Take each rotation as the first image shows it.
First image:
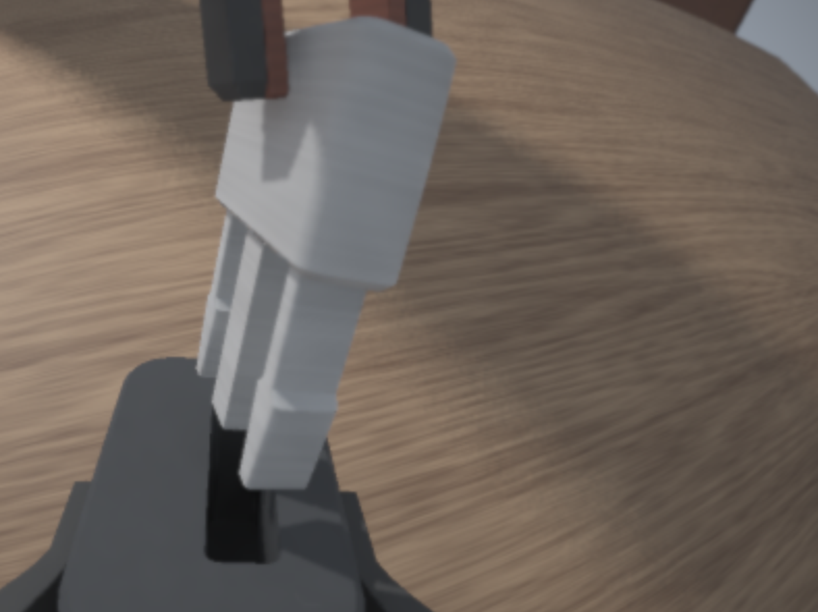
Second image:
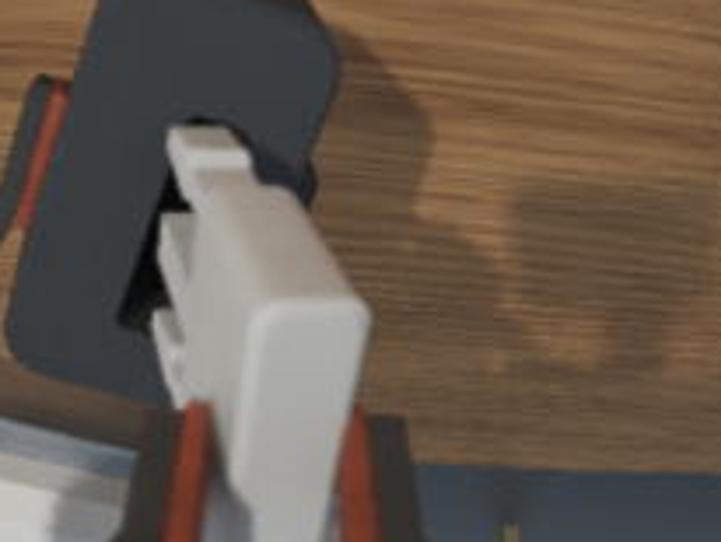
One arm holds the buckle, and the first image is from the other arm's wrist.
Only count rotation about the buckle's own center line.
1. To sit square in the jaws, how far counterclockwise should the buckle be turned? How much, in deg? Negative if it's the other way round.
6
